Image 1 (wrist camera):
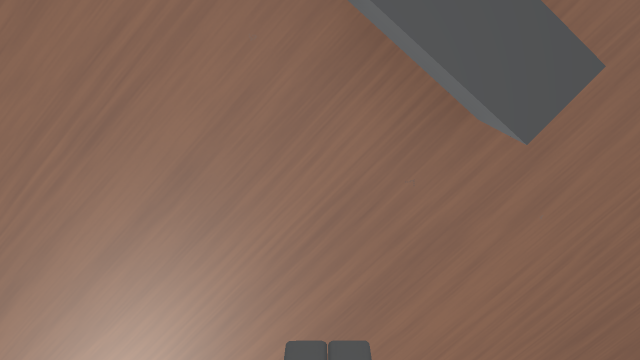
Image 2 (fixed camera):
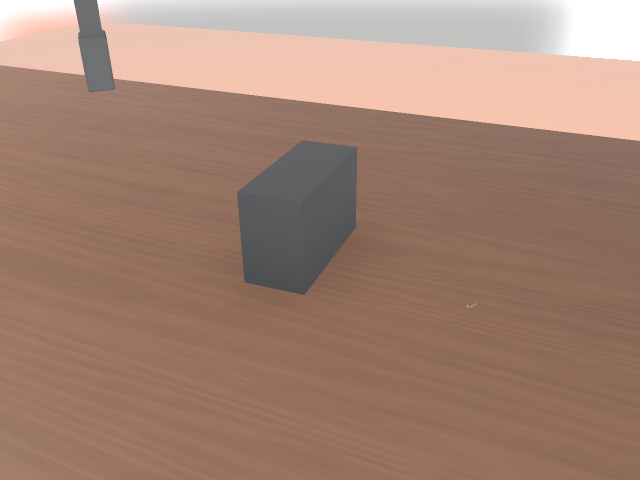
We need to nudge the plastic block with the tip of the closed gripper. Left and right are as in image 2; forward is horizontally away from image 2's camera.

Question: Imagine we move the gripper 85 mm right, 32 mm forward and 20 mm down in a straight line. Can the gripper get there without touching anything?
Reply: Yes.
